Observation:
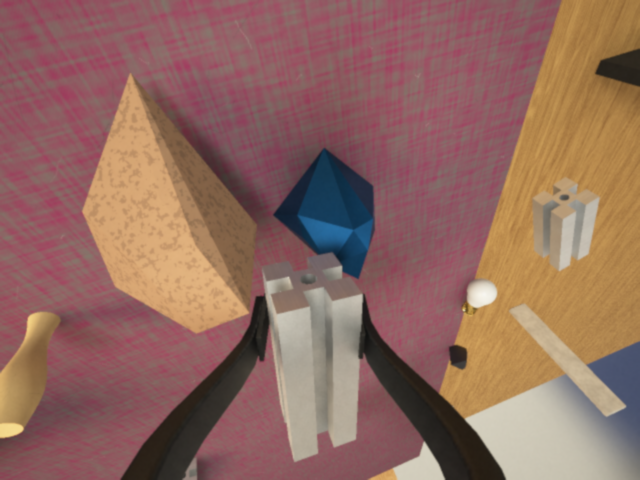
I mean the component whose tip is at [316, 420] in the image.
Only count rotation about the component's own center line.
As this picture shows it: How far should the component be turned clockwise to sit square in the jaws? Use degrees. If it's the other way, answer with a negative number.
16.3
